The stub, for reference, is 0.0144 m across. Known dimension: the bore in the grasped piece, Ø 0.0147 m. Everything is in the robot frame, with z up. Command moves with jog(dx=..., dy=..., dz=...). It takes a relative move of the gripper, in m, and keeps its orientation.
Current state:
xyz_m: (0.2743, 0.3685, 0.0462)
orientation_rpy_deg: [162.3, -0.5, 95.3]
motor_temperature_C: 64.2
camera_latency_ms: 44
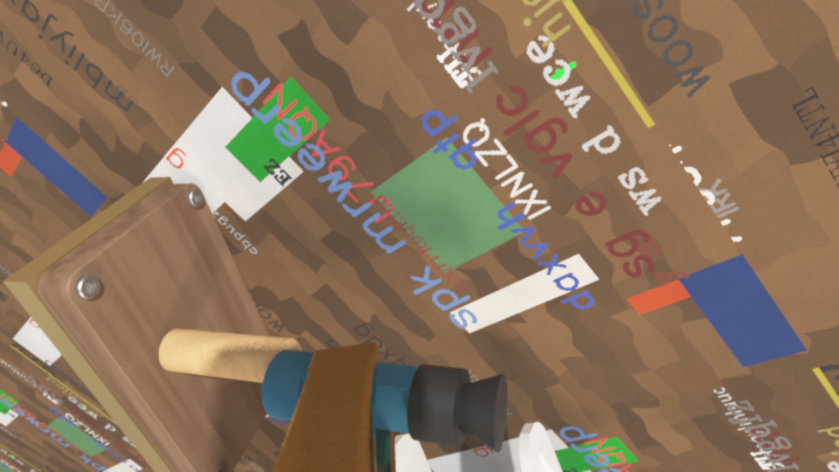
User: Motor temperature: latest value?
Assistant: 64.2 C
